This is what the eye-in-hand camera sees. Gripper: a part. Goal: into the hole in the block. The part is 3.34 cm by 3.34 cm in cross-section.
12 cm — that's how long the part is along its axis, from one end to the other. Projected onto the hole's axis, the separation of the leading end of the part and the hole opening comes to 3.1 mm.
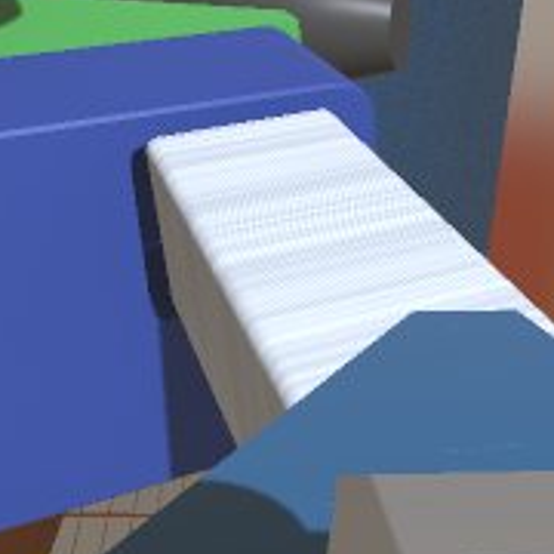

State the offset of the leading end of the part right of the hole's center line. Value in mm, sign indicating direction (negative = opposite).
3

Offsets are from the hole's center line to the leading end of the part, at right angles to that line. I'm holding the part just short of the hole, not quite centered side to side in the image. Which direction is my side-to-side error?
Rightward.

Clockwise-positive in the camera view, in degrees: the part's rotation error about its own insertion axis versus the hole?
-2°

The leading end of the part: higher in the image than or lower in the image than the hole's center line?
Higher

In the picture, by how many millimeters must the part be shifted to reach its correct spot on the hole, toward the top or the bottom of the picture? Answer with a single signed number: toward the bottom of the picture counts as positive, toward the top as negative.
+3 mm

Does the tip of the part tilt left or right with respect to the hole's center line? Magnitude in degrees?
Right, 3°

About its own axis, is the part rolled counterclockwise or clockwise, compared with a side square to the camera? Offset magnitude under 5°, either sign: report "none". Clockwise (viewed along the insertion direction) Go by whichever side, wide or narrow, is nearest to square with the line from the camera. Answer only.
Clockwise
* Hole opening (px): (236, 220)
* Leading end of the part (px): (253, 209)
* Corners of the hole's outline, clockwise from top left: (127, 148), (319, 117), (329, 282), (153, 323)
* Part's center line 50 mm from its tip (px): (342, 339)
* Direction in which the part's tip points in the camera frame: [-0.43, -0.40, 0.81]
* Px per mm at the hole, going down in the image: 4.9
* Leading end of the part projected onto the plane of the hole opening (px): (247, 203)
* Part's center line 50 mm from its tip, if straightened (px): (359, 339)
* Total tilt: 3°
